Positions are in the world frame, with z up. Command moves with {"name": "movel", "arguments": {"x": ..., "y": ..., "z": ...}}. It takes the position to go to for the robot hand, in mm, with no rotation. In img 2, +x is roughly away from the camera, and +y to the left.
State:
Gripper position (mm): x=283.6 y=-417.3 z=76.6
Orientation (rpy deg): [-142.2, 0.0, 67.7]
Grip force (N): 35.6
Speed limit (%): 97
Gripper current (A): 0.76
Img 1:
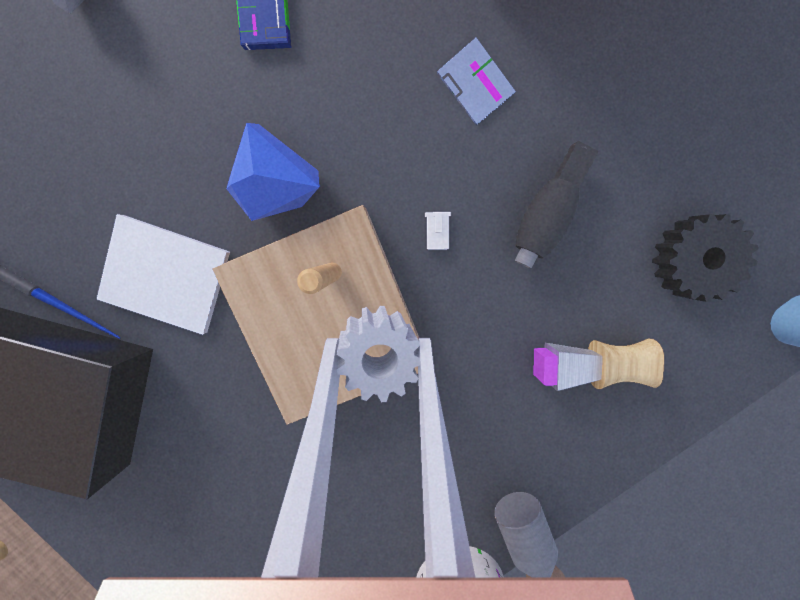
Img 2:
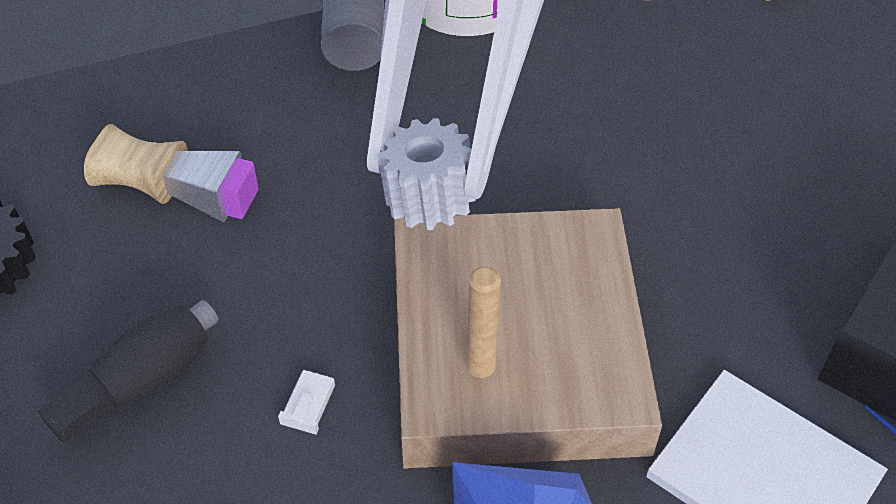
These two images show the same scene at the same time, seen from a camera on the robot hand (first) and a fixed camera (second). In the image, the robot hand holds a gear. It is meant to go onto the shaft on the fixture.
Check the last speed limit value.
97%

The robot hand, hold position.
{"name": "movel", "arguments": {"x": 283.6, "y": -417.3, "z": 76.6}}

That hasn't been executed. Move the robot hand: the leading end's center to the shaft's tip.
{"name": "movel", "arguments": {"x": 255.0, "y": -431.2, "z": 74.9}}
